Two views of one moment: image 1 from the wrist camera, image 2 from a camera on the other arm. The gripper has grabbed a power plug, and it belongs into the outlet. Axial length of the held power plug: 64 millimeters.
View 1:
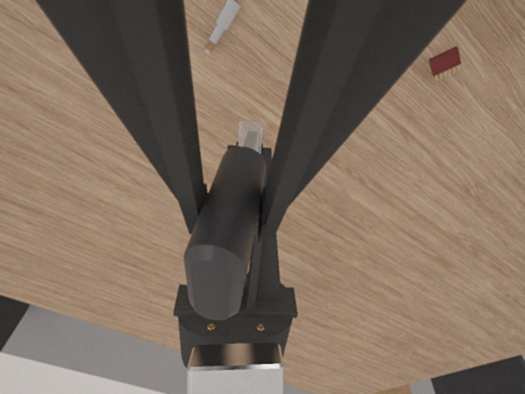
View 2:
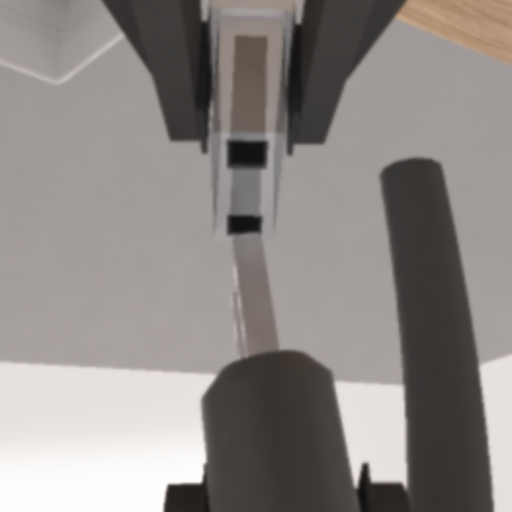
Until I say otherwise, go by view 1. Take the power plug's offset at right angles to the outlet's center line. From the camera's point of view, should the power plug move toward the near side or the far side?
Toward the far side.
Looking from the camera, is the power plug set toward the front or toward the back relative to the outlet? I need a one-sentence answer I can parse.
It is set toward the front.
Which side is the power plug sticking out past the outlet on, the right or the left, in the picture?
right
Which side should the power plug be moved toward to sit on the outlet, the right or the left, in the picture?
left
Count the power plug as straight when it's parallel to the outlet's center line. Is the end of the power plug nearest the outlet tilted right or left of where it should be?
right
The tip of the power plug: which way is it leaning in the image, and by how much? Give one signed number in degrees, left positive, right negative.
-9.8°
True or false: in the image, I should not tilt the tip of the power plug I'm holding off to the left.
False
